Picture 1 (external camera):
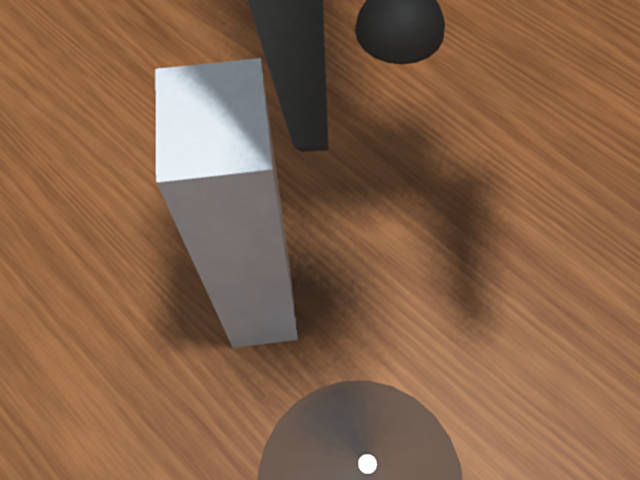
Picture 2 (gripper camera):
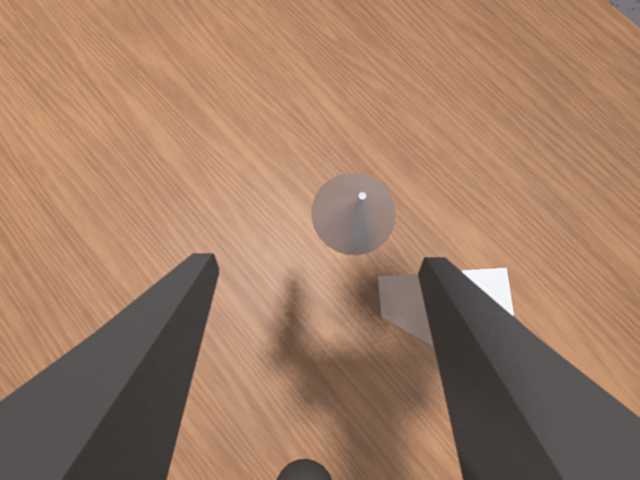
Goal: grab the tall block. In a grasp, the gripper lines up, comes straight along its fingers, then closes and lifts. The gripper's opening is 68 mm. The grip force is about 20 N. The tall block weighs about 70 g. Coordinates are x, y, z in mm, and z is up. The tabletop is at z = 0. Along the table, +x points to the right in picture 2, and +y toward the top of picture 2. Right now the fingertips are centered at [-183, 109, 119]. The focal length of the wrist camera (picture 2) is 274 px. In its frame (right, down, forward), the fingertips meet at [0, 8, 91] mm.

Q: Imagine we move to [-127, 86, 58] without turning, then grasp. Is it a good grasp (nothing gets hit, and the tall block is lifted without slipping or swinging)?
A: Yes

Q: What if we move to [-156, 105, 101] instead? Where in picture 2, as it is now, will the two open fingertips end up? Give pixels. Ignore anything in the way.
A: [303, 272] and [474, 275]

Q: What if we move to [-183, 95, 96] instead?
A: [236, 297] and [401, 300]
